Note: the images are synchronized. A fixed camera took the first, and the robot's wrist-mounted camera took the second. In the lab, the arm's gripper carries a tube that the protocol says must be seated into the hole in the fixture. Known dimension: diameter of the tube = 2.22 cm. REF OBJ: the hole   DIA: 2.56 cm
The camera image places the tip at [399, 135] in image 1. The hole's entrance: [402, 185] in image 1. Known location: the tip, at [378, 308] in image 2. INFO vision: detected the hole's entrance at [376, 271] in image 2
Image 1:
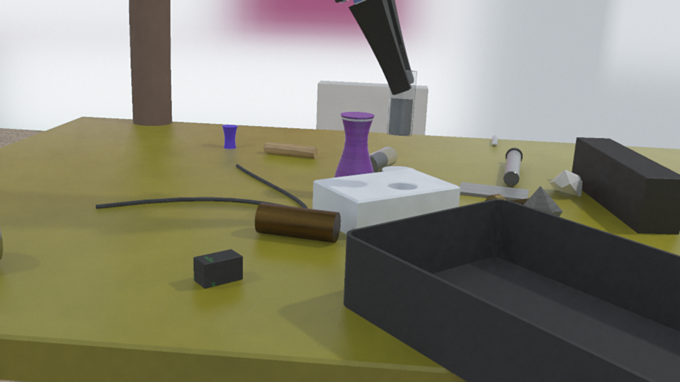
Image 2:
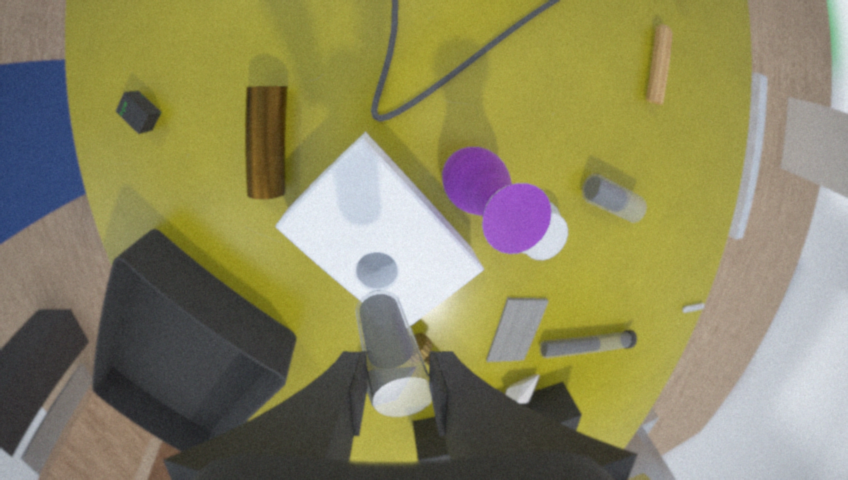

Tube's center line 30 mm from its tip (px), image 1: [402, 99]
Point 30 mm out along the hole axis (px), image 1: [404, 152]
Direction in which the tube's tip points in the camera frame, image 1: [-0.07, 0.99, 0.14]
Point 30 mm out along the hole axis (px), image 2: [377, 300]
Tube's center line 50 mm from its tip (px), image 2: [401, 387]
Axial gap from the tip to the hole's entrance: 44 mm
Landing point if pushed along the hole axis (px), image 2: [377, 263]
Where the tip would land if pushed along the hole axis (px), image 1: [396, 184]

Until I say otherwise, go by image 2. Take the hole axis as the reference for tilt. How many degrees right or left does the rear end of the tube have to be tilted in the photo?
8° left.

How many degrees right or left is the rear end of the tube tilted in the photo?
8° right.

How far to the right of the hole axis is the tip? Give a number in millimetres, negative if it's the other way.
1

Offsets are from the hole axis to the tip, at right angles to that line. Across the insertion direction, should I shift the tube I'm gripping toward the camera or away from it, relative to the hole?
I should shift it away from the camera.
